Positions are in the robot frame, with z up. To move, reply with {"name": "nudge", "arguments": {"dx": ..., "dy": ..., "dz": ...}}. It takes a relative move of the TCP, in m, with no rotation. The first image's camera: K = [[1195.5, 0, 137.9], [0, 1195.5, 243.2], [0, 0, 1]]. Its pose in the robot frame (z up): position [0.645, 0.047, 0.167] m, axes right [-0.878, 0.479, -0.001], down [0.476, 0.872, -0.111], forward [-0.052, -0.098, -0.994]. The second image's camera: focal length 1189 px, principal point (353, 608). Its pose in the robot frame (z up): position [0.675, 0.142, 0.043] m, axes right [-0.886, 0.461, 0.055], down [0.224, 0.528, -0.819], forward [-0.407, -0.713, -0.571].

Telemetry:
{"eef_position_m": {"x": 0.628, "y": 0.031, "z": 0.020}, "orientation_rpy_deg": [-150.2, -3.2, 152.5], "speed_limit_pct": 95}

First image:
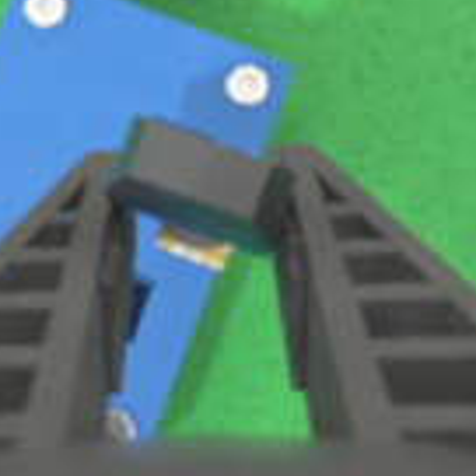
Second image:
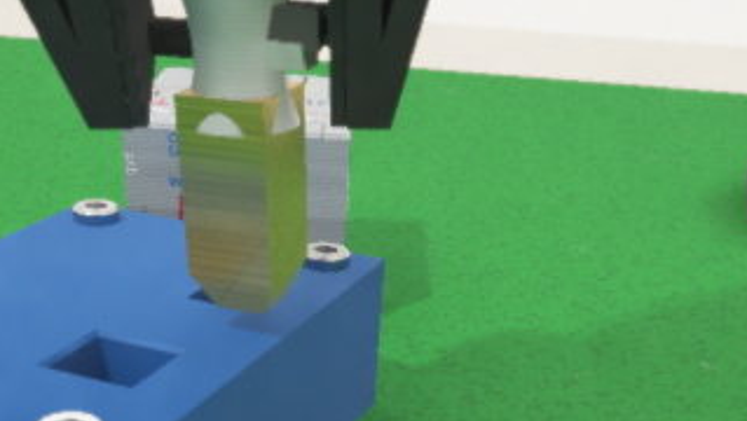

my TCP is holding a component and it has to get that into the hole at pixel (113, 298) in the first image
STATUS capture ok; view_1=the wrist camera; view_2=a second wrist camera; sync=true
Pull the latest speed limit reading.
95%

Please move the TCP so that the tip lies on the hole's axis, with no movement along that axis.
{"name": "nudge", "arguments": {"dx": 0.016, "dy": 0.002, "dz": 0.000}}

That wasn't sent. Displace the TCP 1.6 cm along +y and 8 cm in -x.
{"name": "nudge", "arguments": {"dx": -0.080, "dy": 0.016, "dz": 0.000}}
